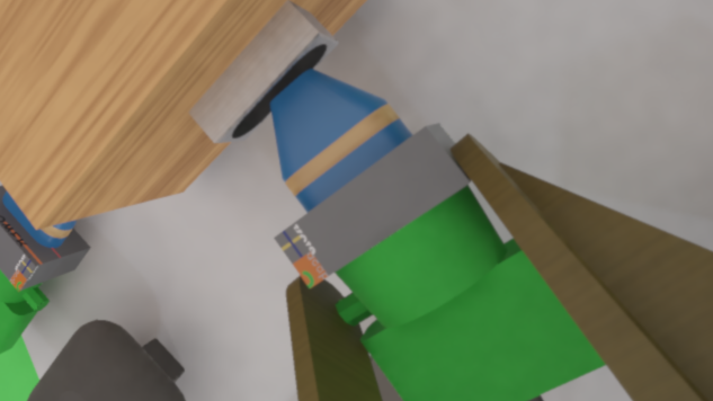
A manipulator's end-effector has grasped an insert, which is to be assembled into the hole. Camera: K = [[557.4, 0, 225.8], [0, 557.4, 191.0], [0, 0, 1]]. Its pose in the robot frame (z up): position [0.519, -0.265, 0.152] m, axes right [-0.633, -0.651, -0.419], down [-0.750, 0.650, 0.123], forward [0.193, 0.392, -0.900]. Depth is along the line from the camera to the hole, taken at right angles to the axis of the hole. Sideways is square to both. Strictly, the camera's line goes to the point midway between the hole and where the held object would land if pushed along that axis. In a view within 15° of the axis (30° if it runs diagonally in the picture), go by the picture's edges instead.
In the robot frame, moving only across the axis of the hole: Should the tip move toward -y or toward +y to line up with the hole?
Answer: +y

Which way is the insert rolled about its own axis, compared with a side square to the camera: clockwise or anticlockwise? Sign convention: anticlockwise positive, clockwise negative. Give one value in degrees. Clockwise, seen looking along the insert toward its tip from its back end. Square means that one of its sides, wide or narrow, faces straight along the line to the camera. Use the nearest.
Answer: 13

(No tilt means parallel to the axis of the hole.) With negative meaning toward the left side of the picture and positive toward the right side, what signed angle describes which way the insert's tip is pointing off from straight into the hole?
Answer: +5°

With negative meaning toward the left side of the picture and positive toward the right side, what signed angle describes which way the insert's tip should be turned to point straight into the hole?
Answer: -5°

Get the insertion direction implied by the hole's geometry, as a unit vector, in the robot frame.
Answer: [1.00, 0.00, 0.00]

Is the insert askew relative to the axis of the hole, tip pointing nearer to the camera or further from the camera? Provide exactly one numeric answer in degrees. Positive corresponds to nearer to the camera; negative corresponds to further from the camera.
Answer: 1

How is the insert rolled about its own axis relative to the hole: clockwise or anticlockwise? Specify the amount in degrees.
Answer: anticlockwise, 1°

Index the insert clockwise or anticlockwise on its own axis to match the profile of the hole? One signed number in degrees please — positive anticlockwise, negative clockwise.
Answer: -1

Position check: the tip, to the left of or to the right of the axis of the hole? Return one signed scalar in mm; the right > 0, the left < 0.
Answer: 2.8
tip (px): (291, 87)
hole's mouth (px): (278, 93)
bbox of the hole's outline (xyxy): [231, 43, 326, 138]
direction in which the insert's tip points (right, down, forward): [-0.57, -0.81, 0.16]
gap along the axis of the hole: 0.7 mm
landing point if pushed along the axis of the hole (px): (289, 84)
